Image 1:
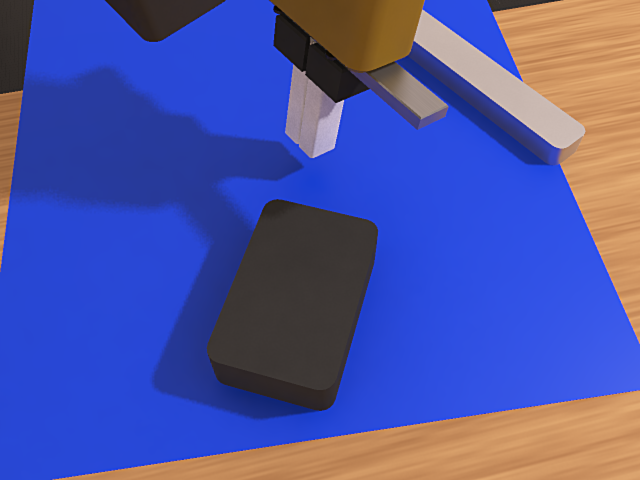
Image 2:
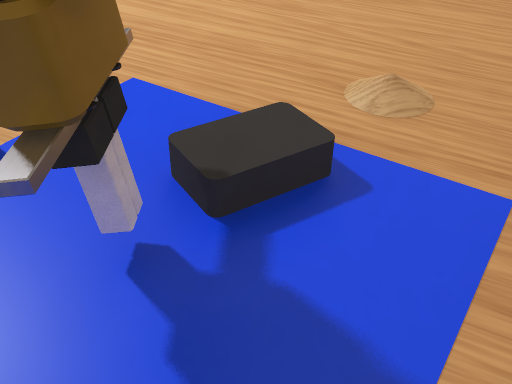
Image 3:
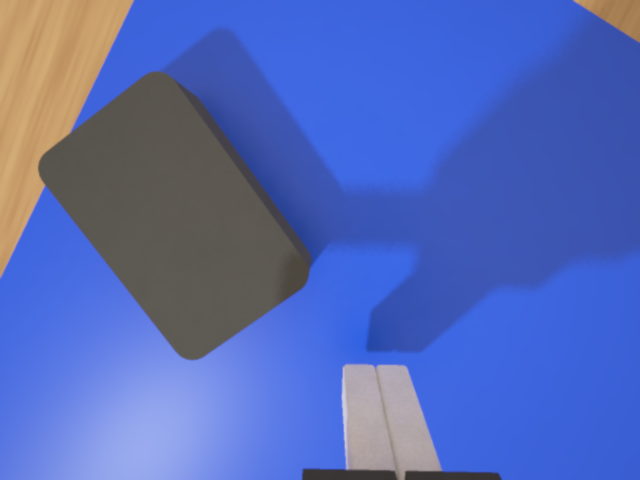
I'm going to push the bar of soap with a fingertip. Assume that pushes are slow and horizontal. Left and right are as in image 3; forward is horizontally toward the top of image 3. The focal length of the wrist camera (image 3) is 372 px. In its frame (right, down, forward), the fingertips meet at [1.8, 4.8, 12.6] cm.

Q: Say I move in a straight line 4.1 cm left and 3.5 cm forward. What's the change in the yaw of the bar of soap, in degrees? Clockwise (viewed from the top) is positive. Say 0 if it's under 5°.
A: 0

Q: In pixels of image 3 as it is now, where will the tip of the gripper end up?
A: [252, 281]
